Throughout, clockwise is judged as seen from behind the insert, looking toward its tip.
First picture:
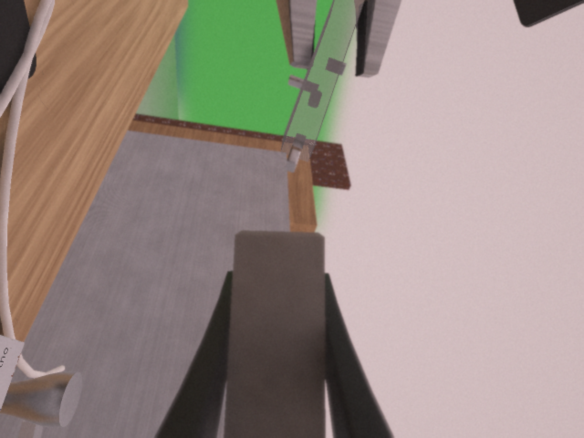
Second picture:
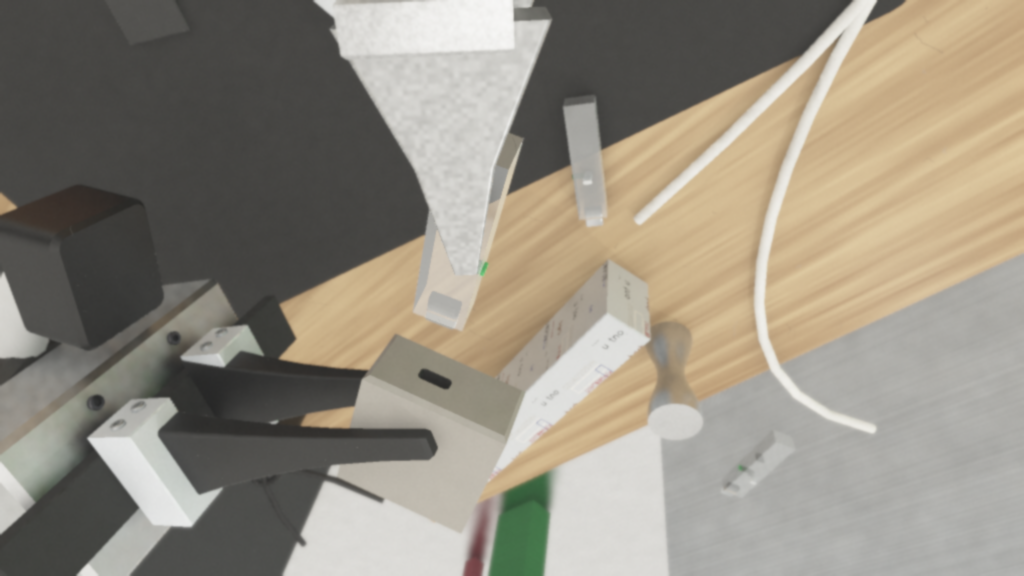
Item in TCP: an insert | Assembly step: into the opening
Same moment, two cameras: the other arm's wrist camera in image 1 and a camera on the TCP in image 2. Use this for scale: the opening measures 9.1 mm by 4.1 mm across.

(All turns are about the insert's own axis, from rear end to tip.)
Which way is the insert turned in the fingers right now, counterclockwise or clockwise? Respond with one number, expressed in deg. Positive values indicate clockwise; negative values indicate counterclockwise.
14
